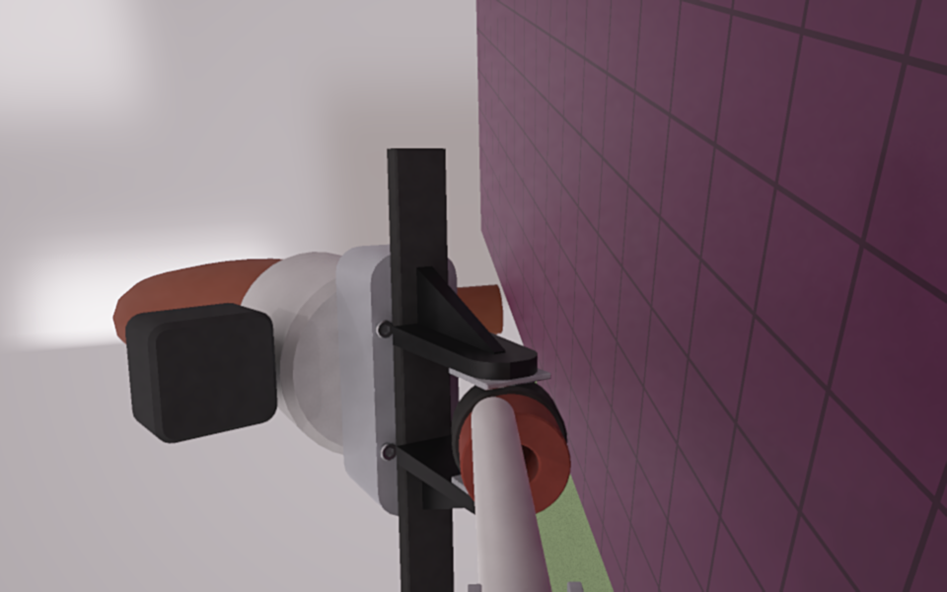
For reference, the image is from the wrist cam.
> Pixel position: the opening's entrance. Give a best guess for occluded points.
(516, 466)
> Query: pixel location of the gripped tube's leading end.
(493, 417)
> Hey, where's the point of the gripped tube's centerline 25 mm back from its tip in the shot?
(499, 471)
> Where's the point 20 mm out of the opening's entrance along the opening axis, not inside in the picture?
(527, 511)
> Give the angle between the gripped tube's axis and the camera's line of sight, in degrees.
20
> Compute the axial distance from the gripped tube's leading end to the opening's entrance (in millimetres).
0.9
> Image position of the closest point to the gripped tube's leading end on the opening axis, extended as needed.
(516, 468)
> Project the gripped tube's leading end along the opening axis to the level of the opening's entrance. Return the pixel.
(492, 416)
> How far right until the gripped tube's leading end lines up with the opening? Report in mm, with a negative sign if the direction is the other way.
2.2
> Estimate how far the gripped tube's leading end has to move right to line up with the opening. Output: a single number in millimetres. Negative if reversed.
2.2
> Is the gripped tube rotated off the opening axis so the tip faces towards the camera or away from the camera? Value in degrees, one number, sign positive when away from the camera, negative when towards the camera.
-1
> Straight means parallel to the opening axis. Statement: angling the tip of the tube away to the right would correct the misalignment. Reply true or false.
false
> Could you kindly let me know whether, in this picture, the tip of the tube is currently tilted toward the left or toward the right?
The tip is tilted toward the right.
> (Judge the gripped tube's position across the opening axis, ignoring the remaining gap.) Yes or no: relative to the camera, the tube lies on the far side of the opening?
No
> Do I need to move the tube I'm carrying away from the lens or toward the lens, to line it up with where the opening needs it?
I need to move it away from the lens.
